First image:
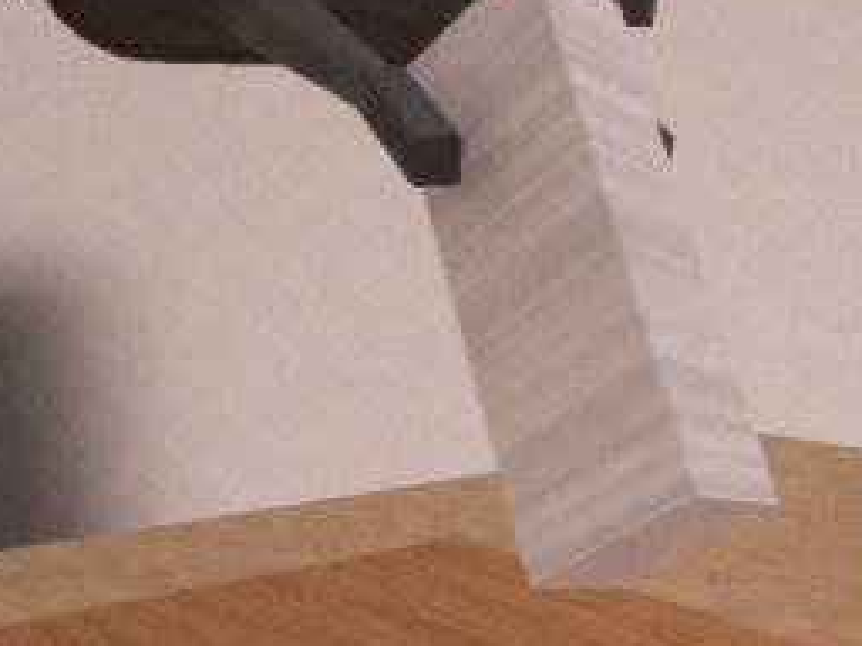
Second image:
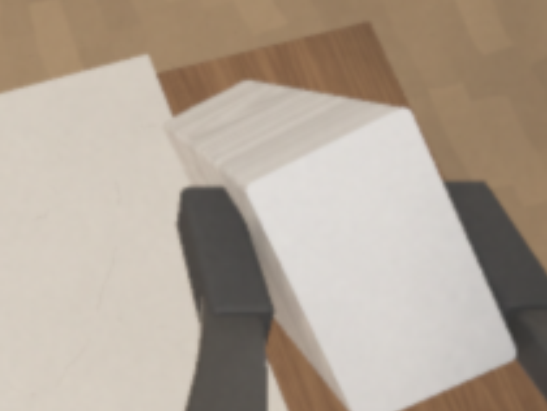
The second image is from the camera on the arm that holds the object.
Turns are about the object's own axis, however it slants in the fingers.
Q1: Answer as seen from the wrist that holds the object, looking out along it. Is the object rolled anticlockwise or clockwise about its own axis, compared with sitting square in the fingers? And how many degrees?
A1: Anticlockwise, 26.6°
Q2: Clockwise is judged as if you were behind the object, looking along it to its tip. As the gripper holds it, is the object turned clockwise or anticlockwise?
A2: Anticlockwise
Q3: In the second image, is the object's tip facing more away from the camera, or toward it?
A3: Away
